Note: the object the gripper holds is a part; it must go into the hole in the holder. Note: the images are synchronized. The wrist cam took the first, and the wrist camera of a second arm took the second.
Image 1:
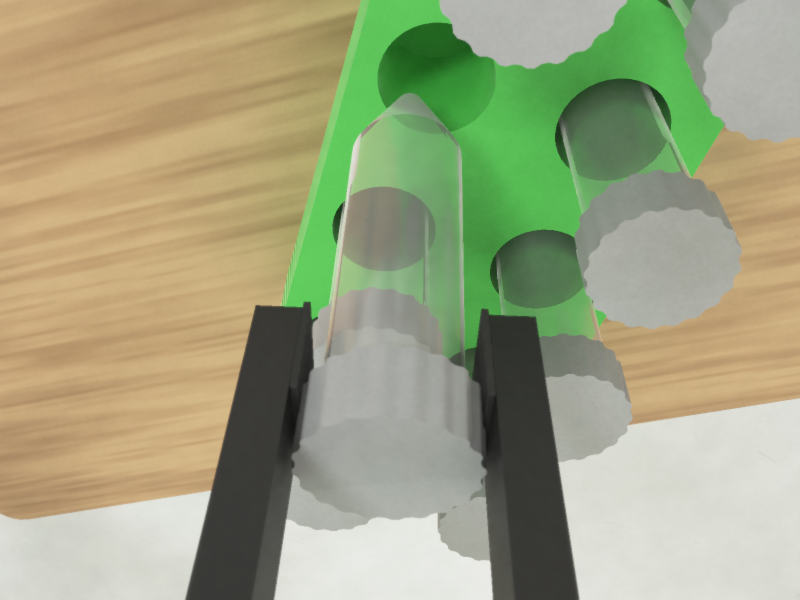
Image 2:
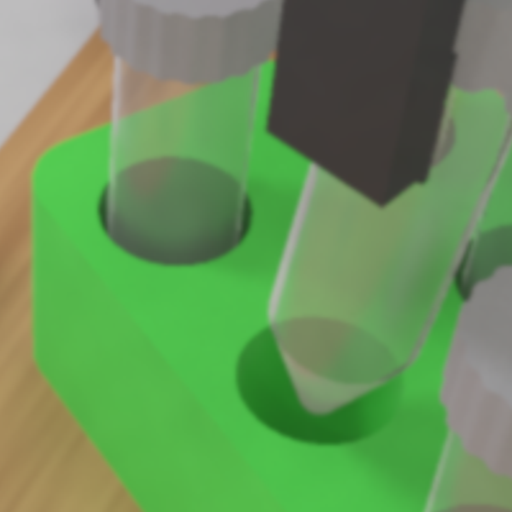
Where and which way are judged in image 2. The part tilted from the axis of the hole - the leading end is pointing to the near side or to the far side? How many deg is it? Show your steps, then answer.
If it were straight, the part would be seen about 40° from end-on
It's seen about 36° from end-on
Its rear end leans 40 - 36 = 4° to the near side, so its leading end points to the far side
Answer: 4 degrees to the far side
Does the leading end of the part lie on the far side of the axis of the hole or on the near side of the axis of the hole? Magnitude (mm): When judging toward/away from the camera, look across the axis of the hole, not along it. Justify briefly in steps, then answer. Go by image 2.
Image 2: leading end at (318, 398), hole at (319, 379)
Image 1: leading end at (410, 104), hole at (436, 80)
Let g be the gap along the axis, d the offset away from image 2's camera, and s the offset to the right in image 2
s ≈ 0.5 mm
In image 2 it looks -3.1 mm out along the axis: 0.65 g + 0.76 d = -3.1
In image 1 it looks 5.0 mm out along the axis: 0.43 g - 0.41 d + 0.8 s = 5.0
Solving: g = 3.8 mm, d = -7.3 mm
Answer: 7.3 mm to the near side
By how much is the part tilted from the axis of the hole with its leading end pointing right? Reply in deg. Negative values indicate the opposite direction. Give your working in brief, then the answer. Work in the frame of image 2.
Leading end at (318, 398)
30 mm back along its center line: (360, 283)
If it were straight, that would be at (344, 268)
The difference has a component of 18.8 px right
At about 6.95 px/mm, that's 18.8 / 6.95 = 2.7 mm
Its rear end leans asin(2.7 / 30) = 5° that way, so its leading end points left
Answer: -5
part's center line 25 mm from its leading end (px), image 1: (406, 171)
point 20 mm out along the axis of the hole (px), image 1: (437, 122)
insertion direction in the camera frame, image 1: [0.02, -0.65, 0.76]
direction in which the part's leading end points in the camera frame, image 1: [0.04, -0.73, 0.68]
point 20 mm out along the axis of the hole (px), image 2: (335, 296)
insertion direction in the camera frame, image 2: [0.00, 0.60, 0.80]
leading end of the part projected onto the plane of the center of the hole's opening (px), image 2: (315, 413)
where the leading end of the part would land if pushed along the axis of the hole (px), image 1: (410, 96)
